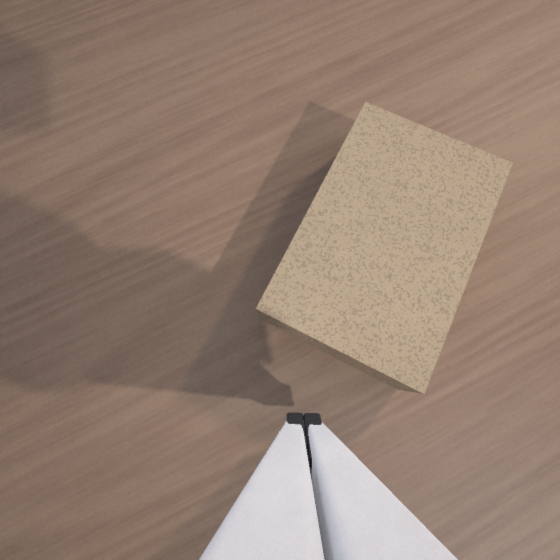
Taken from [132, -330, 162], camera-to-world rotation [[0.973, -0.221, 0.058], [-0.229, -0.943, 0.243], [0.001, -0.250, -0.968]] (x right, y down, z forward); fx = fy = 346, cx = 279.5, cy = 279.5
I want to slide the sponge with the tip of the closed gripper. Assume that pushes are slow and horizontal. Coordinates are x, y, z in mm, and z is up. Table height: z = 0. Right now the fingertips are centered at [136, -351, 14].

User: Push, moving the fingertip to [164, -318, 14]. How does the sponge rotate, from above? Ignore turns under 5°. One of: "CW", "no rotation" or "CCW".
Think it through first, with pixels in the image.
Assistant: The push goes from [303, 421] to [347, 323].
In the image, it goes mostly up.
The center of mass is at [381, 244].
The push's line passes through the center of mass.
Pushing up, through the center of mass, slides it with almost no turn.
Answer: no rotation

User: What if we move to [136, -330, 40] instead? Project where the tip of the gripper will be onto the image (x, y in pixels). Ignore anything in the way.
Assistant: [292, 366]

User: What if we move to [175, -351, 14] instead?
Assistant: [394, 398]
